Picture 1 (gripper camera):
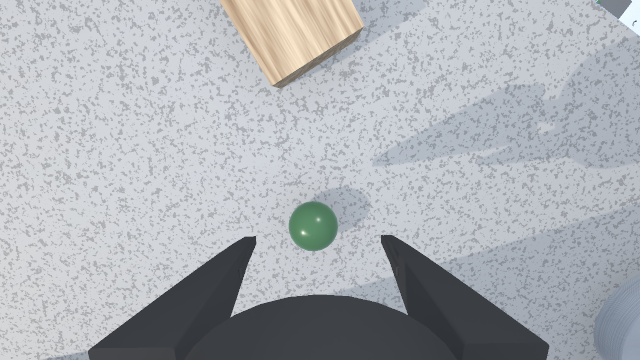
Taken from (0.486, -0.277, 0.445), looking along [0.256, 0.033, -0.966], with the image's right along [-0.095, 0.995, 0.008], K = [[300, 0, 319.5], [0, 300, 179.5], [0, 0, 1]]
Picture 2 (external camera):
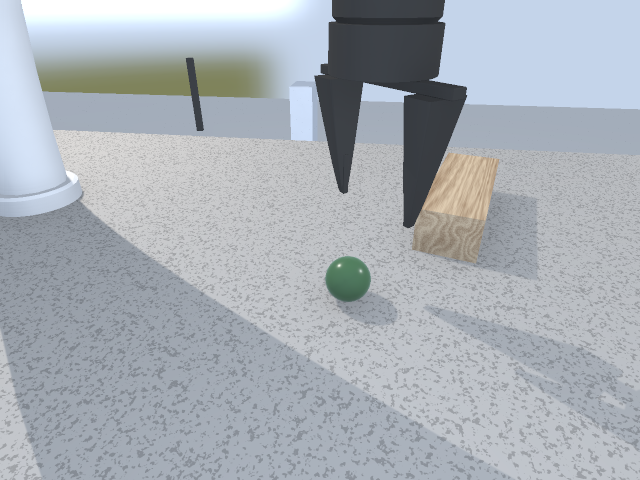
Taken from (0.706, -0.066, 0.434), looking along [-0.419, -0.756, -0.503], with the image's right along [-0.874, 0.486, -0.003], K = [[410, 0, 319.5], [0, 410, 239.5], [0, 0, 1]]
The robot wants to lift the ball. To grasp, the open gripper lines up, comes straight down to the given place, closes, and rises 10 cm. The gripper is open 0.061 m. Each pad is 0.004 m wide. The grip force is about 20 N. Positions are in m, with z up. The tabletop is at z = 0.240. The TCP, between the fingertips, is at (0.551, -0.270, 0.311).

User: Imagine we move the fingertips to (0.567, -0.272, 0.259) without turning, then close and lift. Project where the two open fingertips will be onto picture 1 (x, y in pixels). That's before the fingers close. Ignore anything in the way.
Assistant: (268, 226) and (359, 225)

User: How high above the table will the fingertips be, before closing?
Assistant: 0.019 m

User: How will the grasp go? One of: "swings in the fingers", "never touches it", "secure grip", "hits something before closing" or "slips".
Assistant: secure grip

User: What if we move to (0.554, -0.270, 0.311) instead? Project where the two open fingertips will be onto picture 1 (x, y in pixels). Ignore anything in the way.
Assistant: (256, 244) and (380, 243)

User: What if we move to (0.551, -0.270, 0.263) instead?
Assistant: (270, 206) and (365, 205)

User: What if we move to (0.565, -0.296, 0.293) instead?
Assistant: (214, 243) and (324, 242)

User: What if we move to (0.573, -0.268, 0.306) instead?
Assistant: (260, 273) and (376, 271)

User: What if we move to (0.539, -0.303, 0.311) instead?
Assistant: (188, 211) and (317, 209)

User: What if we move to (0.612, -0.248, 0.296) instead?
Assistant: (294, 325) and (396, 323)

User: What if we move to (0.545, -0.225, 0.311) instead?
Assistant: (348, 236) and (473, 235)
